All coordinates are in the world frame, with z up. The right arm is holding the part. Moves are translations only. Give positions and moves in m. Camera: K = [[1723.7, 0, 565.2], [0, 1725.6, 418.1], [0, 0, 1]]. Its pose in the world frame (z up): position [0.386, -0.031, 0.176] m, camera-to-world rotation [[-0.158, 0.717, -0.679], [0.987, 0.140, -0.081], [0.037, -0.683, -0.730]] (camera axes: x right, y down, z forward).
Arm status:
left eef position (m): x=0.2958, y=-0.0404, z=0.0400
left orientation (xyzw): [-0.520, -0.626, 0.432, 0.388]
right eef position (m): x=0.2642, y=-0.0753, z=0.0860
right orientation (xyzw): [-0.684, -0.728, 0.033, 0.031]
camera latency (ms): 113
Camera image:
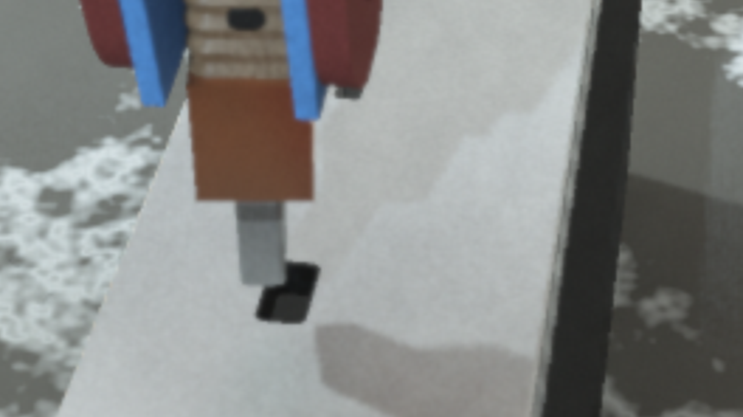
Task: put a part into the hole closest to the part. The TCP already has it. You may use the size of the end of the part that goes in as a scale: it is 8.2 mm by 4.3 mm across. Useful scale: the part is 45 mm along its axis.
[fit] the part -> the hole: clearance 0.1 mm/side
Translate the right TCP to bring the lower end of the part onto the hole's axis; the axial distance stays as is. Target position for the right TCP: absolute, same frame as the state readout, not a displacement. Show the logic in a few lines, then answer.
Now at x=0.2642, y=-0.0753, z=0.0860
Move by x=-0.0040, y=0.0007, z=0.0000
x: 0.2642 - 0.0040 = 0.2602
y: -0.0753 + 0.0007 = -0.0746
z: 0.0860 + 0.0000 = 0.0860
Final answer: x=0.2602, y=-0.0746, z=0.0860
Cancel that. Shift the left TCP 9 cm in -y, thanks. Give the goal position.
x=0.2958, y=-0.1304, z=0.0400
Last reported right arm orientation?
[-0.684, -0.728, 0.033, 0.031]
